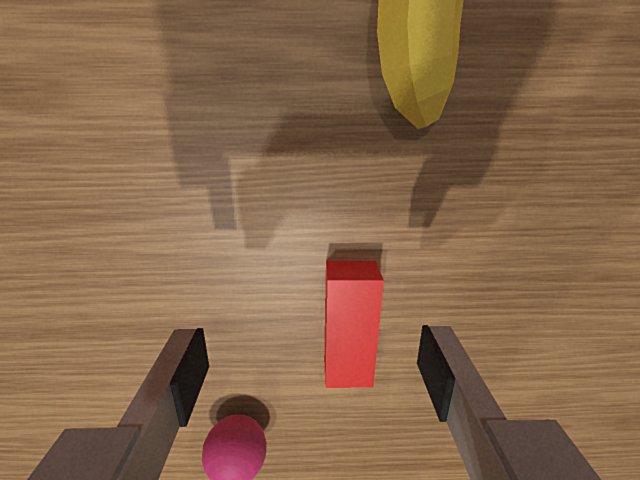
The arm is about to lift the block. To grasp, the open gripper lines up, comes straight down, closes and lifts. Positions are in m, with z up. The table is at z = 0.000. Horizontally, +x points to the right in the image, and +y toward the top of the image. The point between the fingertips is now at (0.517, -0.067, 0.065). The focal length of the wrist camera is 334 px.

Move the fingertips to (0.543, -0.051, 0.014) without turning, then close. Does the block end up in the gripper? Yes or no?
No

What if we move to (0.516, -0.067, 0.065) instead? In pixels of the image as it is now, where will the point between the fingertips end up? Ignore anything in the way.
(309, 345)

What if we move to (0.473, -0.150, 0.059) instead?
(225, 472)

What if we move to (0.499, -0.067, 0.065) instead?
(265, 346)

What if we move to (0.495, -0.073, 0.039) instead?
(265, 319)

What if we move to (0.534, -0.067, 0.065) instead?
(355, 345)

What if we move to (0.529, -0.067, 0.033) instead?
(337, 300)

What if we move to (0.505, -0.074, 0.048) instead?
(284, 332)
